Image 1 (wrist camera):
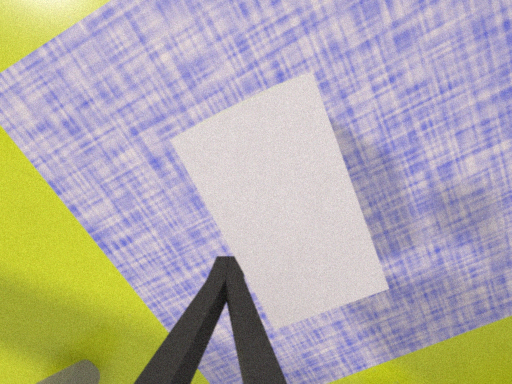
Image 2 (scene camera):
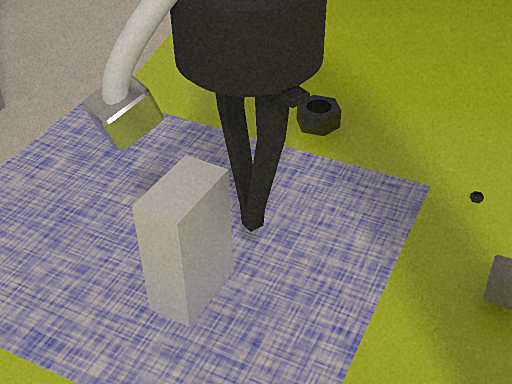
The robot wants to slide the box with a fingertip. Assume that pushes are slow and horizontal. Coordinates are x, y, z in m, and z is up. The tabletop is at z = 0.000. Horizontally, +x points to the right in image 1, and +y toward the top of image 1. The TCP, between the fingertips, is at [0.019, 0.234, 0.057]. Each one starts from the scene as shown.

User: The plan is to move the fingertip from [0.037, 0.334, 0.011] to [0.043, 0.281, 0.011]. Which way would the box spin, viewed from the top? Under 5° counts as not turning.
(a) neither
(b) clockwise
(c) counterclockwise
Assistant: b

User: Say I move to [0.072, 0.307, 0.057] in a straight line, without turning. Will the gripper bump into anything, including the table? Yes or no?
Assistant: Yes

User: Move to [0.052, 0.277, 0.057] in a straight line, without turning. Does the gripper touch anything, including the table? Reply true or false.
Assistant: true

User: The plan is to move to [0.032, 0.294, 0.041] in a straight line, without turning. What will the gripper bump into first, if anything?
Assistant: The box
